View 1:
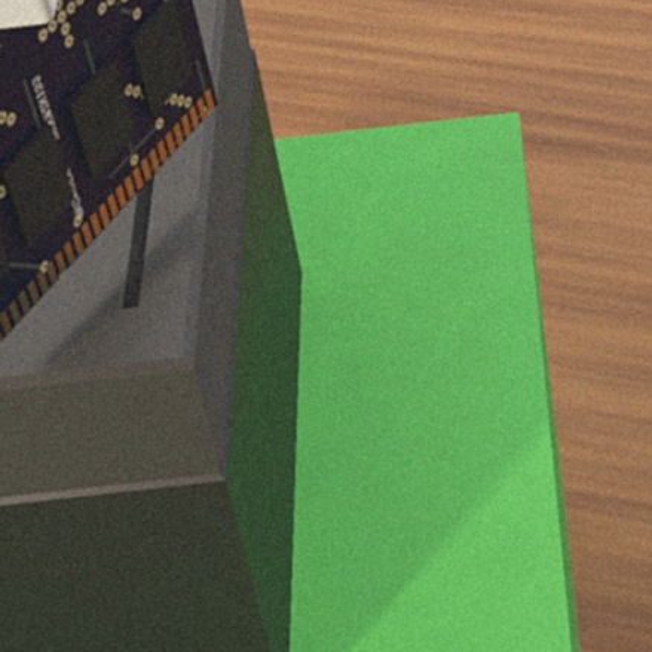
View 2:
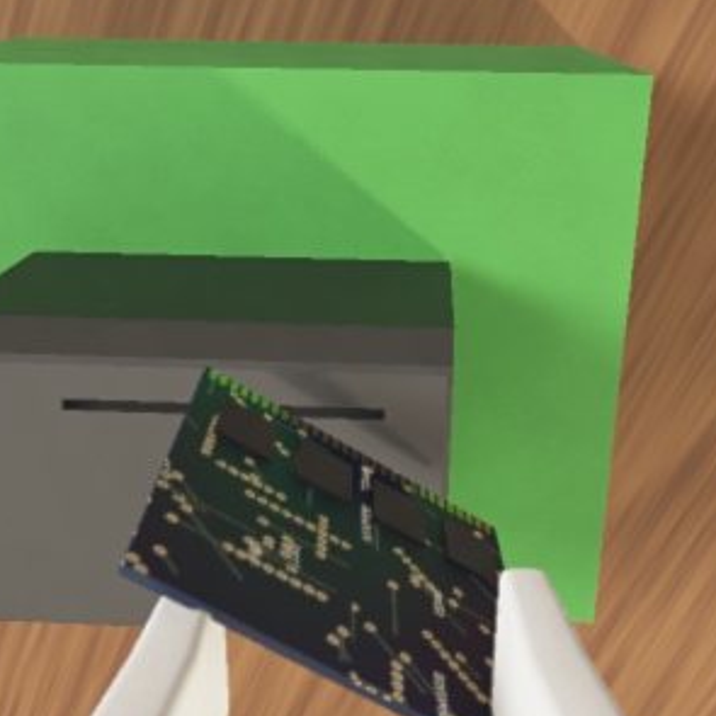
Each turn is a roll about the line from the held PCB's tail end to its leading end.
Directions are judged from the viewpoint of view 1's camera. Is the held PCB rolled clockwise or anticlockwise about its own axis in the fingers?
Clockwise
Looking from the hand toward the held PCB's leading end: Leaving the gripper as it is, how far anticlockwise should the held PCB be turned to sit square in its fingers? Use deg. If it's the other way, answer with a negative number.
31
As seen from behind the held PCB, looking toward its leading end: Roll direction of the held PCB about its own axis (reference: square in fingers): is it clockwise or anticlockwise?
Clockwise
